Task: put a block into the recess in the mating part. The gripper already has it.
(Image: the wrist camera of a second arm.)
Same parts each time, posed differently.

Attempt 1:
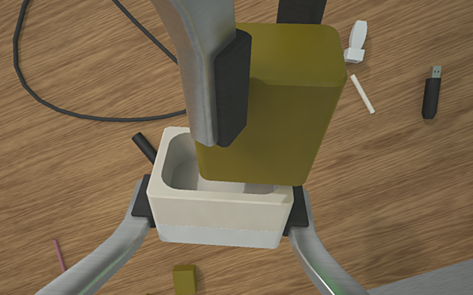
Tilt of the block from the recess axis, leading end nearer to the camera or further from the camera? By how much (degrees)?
9° further
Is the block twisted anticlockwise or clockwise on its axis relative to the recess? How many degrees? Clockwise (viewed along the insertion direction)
2° clockwise
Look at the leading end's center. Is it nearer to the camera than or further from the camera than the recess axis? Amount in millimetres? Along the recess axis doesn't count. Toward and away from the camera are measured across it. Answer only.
2.9 mm nearer
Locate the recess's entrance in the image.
(222, 160)
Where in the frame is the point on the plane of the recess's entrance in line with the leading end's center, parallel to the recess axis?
(251, 170)
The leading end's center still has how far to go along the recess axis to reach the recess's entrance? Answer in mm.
5.3 mm

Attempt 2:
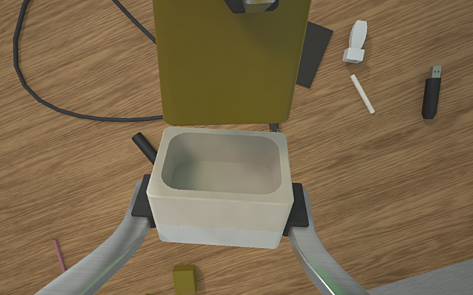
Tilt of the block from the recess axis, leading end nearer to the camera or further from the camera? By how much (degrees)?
12° nearer
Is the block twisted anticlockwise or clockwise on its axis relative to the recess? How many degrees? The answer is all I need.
10° anticlockwise
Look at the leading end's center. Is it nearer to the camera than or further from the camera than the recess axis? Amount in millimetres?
2.5 mm nearer
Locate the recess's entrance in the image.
(222, 160)
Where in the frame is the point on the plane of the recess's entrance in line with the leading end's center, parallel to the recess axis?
(222, 167)
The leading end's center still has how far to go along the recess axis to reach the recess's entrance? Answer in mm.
19.9 mm

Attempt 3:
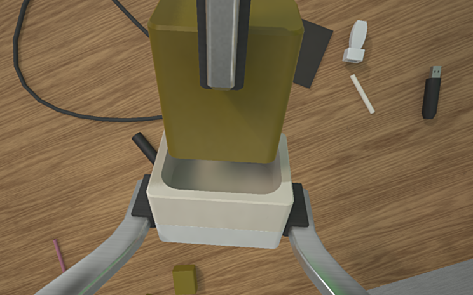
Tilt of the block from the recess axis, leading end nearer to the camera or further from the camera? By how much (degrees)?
0°
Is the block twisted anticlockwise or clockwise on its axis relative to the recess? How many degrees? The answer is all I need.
0°
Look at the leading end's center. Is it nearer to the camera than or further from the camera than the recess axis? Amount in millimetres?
0.0 mm
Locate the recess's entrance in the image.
(222, 160)
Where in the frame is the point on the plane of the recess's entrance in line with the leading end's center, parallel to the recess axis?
(222, 160)
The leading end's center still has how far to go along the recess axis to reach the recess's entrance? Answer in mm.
8.2 mm

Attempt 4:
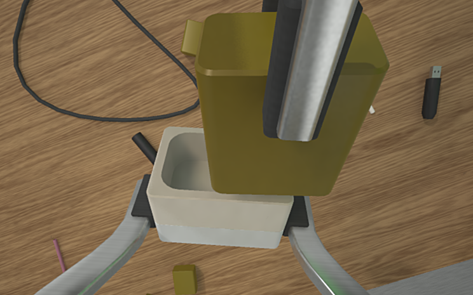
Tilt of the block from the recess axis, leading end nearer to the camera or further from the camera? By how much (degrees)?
6° further
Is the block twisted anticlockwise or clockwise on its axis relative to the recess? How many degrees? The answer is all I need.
0°
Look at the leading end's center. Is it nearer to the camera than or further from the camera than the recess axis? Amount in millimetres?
9.3 mm nearer
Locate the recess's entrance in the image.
(222, 160)
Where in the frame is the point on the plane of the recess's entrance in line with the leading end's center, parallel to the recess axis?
(264, 190)
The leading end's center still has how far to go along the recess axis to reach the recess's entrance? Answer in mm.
9.6 mm

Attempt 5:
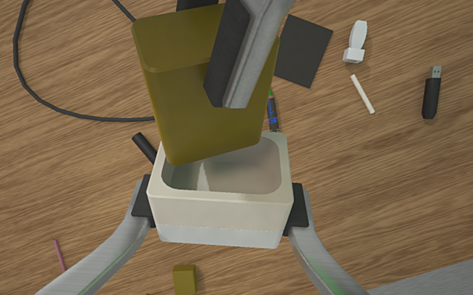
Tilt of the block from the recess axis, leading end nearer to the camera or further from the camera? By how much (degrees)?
10° further
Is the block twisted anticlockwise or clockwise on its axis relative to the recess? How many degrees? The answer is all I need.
23° anticlockwise
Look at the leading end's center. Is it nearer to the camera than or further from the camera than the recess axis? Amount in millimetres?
6.6 mm further
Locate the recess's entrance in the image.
(222, 160)
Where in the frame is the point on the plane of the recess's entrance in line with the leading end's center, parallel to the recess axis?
(208, 144)
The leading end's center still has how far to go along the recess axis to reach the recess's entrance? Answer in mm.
4.5 mm

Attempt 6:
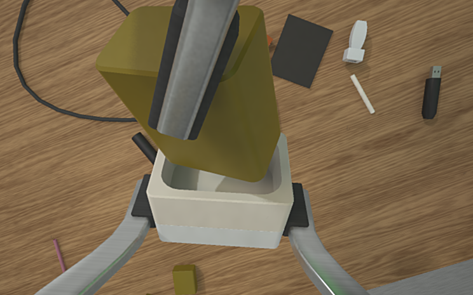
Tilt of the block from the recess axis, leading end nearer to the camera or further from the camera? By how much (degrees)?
12° further
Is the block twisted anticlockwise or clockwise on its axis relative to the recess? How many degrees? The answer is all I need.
20° clockwise
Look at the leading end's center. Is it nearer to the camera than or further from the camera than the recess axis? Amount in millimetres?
3.3 mm nearer
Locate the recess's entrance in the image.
(222, 160)
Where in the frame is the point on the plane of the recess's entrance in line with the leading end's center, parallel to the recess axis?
(221, 169)
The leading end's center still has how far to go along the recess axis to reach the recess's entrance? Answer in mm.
9.1 mm

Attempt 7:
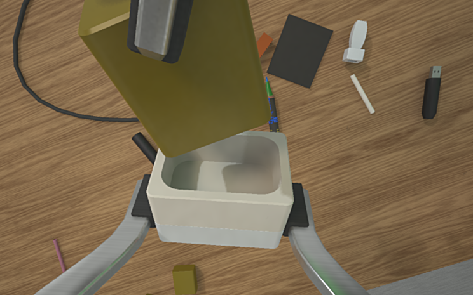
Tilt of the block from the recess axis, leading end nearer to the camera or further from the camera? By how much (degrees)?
5° further
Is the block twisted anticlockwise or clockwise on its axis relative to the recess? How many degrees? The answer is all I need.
15° anticlockwise
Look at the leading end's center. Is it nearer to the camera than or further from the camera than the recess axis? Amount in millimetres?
0.1 mm nearer
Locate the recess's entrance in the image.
(222, 160)
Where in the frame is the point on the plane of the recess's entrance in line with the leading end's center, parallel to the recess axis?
(212, 160)
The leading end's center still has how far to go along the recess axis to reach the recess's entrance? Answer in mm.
14.9 mm
